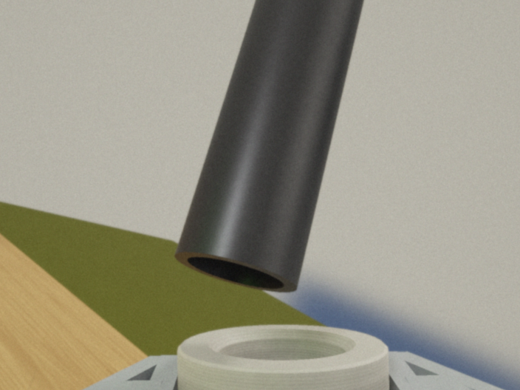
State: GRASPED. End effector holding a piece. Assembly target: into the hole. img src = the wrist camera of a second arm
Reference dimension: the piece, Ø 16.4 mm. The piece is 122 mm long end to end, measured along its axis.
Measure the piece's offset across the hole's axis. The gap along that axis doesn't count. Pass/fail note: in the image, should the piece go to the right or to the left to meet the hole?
To the right
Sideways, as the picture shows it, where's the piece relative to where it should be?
Too far left
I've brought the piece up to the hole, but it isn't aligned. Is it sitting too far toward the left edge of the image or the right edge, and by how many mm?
The left edge, 6 mm
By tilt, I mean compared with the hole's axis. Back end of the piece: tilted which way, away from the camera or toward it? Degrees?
Away from the camera, 15°
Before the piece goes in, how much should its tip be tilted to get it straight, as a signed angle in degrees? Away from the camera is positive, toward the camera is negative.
+15°
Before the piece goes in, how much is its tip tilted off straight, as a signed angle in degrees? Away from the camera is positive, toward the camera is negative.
-15°
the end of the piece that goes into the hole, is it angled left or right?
left
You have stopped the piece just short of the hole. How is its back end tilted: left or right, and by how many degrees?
Right, 15°
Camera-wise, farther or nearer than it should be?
Nearer
